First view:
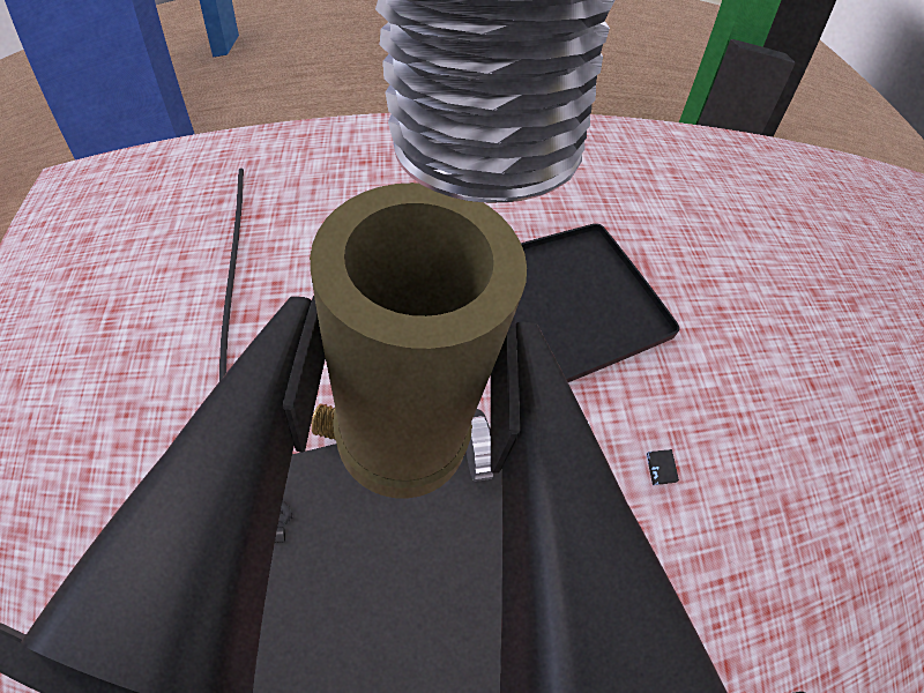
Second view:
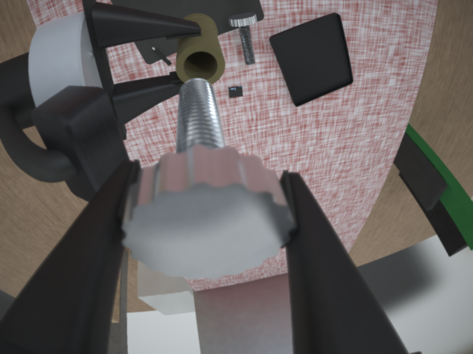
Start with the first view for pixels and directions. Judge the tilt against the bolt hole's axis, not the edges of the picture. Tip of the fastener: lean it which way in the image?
Left

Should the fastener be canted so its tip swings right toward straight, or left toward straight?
Left

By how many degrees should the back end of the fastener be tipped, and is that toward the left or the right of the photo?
7°, toward the right.

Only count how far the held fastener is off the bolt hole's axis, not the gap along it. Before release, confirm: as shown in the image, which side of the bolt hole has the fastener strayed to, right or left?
Right

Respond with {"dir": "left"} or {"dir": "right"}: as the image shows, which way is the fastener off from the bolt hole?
{"dir": "right"}

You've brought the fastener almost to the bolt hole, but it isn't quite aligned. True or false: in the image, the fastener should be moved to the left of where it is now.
True

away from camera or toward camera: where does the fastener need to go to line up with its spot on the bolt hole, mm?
away from camera, 3.0 mm

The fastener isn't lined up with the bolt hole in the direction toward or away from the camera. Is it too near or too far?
Too near

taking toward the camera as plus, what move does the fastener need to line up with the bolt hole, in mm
-3.0 mm
